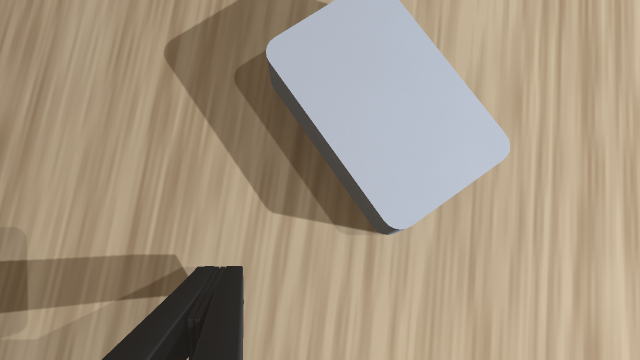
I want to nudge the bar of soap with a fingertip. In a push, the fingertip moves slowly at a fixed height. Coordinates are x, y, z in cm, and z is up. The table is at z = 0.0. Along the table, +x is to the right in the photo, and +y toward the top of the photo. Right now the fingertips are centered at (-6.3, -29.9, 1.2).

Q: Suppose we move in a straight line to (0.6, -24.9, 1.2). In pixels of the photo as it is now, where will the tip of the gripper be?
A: (422, 140)

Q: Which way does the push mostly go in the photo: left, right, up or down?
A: right

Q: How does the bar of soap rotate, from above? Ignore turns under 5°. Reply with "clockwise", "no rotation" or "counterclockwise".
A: counterclockwise
